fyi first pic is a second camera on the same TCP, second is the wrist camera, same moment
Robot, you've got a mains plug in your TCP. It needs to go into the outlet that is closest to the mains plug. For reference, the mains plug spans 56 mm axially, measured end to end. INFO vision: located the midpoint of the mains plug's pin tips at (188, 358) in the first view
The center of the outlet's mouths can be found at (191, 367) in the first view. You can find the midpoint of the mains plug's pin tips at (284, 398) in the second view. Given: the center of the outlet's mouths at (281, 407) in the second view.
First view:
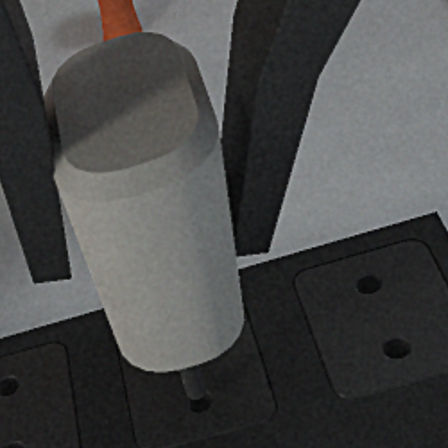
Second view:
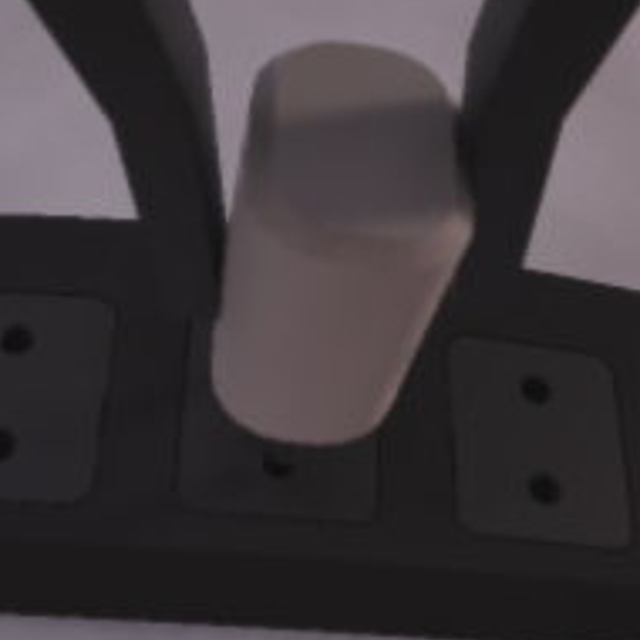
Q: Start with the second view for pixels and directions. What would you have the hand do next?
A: It's lined up and straight, so guide it straight in.

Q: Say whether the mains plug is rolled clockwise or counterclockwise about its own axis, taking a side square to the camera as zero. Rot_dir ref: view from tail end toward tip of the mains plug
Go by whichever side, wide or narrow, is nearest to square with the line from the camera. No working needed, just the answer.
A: counterclockwise

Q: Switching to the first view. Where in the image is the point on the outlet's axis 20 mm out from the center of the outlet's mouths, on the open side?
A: (173, 299)

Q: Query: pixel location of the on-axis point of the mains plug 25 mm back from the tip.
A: (164, 267)

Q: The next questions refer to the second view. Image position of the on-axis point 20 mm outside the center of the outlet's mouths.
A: (302, 332)

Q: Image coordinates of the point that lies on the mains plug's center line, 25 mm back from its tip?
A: (313, 298)

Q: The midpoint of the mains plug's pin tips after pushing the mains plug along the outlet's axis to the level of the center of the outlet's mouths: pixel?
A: (282, 408)

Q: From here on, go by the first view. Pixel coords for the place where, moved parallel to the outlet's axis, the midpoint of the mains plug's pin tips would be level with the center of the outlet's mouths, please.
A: (190, 367)
